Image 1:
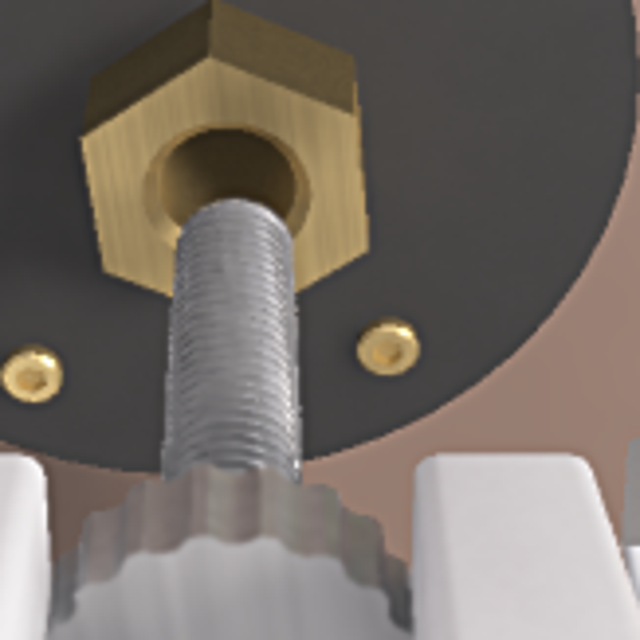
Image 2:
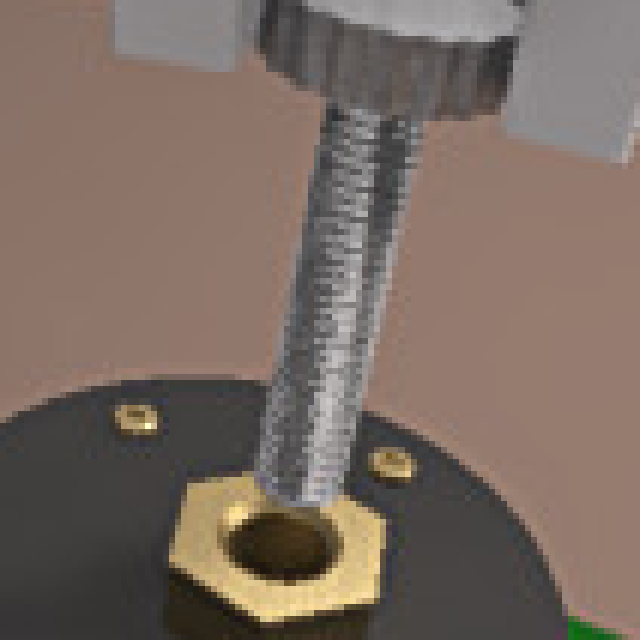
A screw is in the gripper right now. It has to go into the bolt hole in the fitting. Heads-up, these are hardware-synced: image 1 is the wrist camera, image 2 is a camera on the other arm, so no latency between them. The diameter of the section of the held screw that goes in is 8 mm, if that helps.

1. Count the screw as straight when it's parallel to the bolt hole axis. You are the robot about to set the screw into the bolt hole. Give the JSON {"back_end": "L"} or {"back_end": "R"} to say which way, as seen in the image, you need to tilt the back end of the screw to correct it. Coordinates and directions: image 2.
{"back_end": "L"}
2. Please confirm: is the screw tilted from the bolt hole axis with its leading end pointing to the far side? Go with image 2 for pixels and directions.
no
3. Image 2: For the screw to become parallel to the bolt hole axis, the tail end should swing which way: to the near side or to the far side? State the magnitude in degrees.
near side, 4°
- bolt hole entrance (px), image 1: (226, 195)
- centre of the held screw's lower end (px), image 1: (233, 249)
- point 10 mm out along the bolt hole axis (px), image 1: (222, 275)
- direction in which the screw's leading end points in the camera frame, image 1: [-0.02, -0.56, 0.83]
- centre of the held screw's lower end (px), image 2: (296, 484)
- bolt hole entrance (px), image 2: (280, 539)
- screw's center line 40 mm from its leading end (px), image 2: (385, 61)
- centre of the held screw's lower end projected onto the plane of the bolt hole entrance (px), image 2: (286, 541)
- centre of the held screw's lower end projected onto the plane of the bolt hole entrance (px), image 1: (236, 196)
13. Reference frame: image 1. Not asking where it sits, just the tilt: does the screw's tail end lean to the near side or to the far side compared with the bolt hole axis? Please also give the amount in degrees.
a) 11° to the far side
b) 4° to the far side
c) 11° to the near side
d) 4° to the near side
d
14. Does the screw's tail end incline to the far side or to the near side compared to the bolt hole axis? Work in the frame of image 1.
near side
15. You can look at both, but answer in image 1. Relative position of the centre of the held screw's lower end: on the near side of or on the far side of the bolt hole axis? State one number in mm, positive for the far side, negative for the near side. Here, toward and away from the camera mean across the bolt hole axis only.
0.0
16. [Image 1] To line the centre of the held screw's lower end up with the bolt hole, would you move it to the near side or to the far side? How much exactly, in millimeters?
0.0 mm
